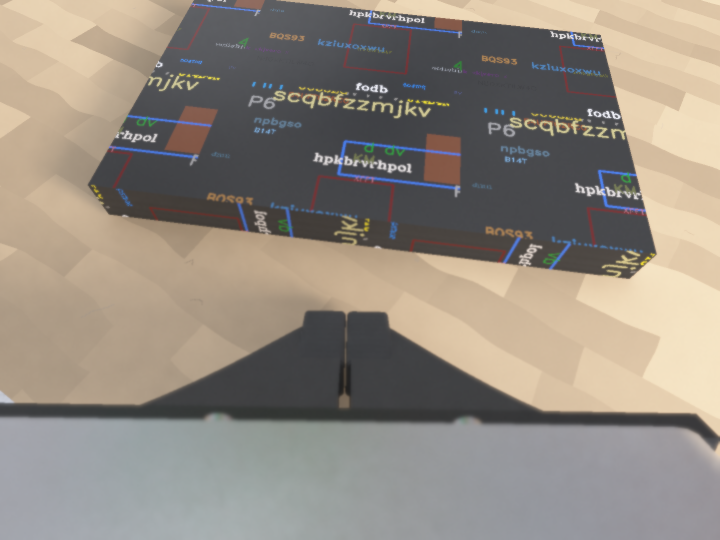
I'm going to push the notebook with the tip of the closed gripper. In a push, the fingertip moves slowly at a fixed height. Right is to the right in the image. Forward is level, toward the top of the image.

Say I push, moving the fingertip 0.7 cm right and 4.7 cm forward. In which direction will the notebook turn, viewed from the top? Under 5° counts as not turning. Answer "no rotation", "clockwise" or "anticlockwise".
no rotation

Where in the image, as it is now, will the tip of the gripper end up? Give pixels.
[371, 180]

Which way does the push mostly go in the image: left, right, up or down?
up

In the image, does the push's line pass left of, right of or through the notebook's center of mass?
Through it
